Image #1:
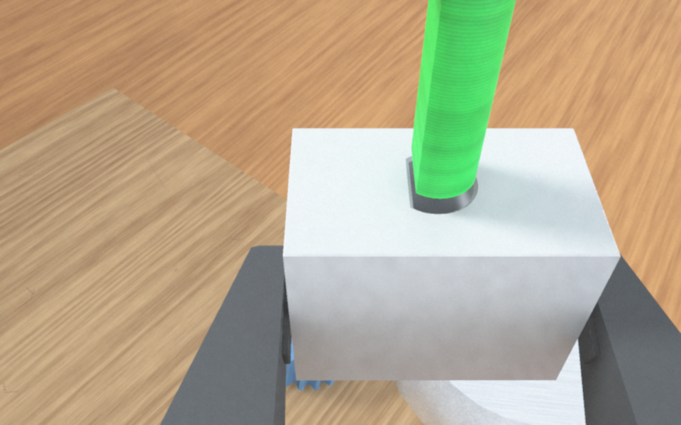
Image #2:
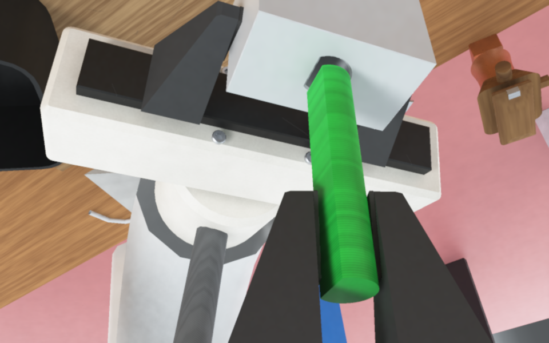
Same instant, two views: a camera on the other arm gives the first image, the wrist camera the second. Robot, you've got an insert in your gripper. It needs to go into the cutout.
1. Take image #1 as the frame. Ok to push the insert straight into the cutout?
Yes. It's lined up and straight, so guide it straight in.
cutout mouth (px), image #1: (434, 182)
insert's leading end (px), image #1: (436, 169)
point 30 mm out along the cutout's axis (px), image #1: (461, 7)
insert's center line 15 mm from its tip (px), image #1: (448, 90)
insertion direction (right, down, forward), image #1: [0.00, 0.67, 0.74]
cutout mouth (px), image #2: (325, 75)
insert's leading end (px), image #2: (326, 82)
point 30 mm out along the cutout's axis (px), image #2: (334, 169)
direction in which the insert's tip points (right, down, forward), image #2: [-0.01, -0.80, 0.59]
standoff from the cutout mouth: 0.003 m
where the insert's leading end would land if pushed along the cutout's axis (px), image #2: (326, 75)
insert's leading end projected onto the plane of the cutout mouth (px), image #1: (434, 181)

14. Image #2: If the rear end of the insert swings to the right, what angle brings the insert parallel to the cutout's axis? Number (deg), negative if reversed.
0

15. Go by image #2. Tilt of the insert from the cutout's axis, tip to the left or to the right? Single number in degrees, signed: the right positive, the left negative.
0
